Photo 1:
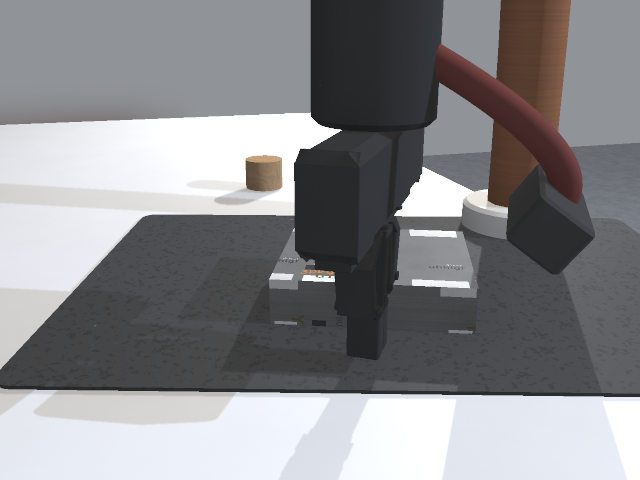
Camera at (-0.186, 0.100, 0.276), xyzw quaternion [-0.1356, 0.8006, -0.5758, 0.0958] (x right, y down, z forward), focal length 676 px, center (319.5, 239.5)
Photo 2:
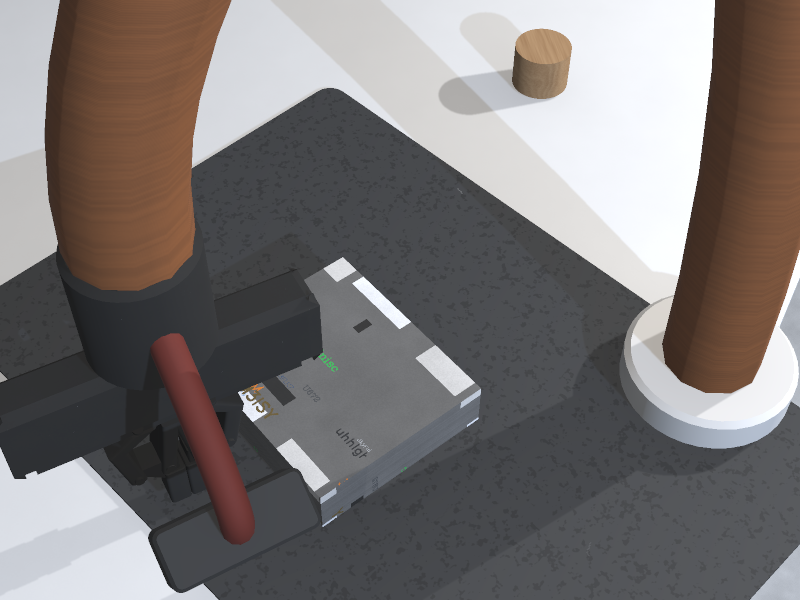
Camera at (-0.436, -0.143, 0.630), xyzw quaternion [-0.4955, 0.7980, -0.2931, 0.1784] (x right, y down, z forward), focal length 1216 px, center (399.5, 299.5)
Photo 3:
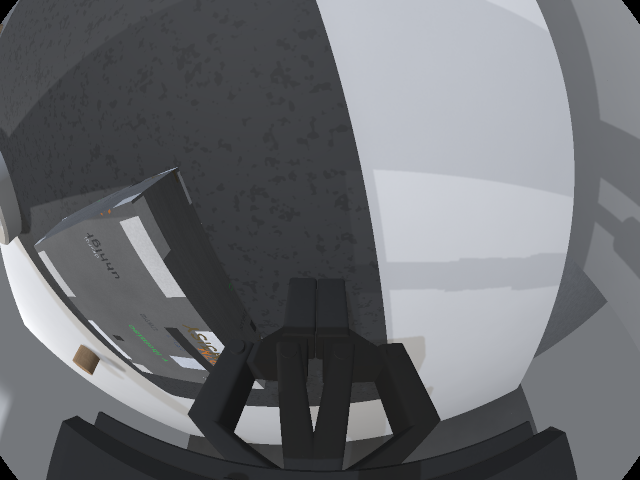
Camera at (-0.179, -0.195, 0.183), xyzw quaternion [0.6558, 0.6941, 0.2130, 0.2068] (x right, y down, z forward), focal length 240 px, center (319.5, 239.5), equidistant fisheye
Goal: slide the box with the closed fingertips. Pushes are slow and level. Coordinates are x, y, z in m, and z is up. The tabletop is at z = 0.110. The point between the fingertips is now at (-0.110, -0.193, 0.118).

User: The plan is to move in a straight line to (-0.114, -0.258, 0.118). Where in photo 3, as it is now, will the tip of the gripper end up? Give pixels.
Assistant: (167, 272)

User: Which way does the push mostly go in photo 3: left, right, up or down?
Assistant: left

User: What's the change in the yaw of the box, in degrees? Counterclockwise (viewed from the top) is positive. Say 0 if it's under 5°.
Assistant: 14

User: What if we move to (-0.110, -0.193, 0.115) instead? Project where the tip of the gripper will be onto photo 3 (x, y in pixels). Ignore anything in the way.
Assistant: (317, 287)

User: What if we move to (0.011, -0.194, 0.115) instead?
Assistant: (309, 390)

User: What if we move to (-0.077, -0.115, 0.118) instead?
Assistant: (453, 331)
